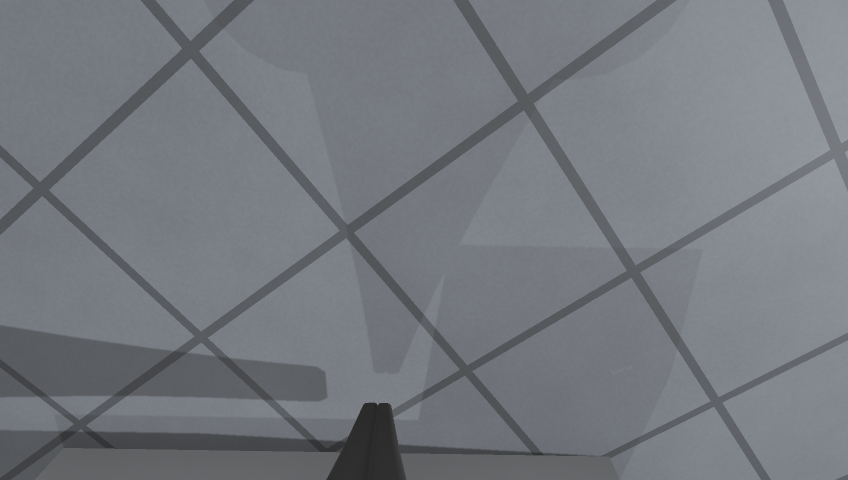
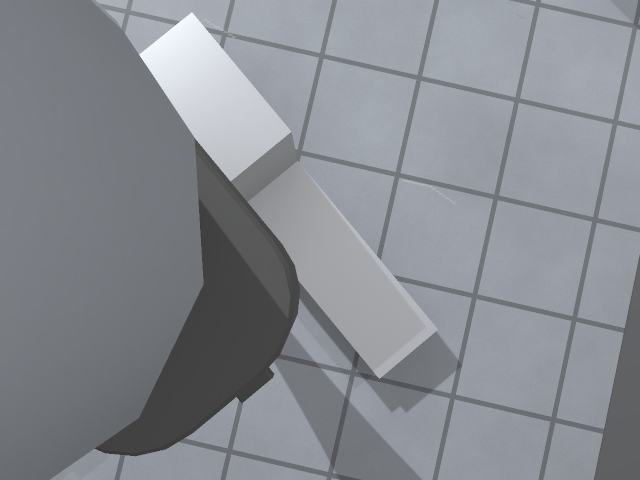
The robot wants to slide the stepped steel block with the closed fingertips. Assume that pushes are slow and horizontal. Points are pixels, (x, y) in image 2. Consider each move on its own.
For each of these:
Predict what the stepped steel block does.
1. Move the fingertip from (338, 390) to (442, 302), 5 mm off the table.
It slides, and turns counterclockwise by about 25° (seen from above).
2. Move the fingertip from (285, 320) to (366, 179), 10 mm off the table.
It slides, and turns counterclockwise by about 45° (seen from above).
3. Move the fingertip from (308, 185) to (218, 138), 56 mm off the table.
It slides along with almost no turn.
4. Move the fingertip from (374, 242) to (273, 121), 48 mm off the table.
It slides, and turns counterclockwise by about 10° (seen from above).
